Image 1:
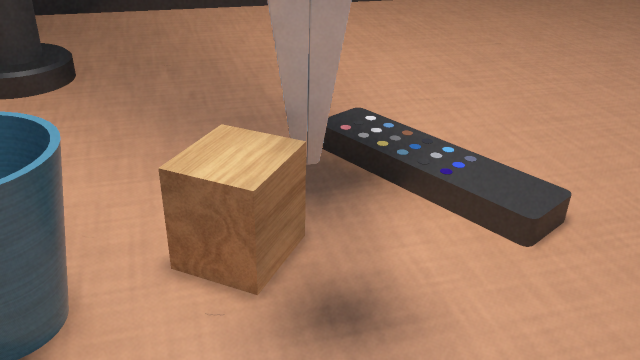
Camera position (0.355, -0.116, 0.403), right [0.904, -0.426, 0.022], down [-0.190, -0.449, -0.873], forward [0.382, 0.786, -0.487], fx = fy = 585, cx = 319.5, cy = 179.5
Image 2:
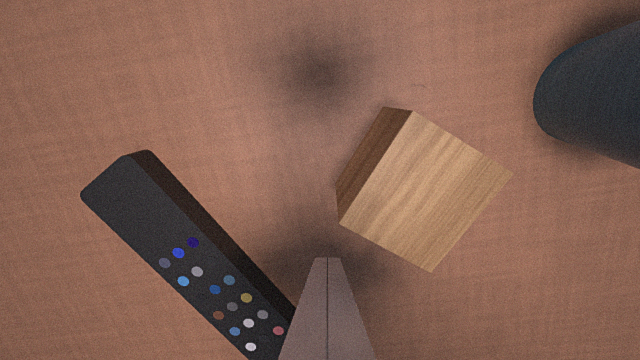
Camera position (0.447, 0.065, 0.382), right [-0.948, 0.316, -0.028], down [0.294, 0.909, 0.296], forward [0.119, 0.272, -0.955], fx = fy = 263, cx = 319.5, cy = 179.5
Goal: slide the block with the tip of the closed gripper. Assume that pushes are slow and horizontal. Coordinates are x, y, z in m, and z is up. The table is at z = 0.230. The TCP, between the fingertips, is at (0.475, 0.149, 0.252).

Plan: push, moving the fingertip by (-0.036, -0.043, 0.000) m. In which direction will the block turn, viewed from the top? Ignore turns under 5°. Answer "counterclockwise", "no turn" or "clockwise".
clockwise
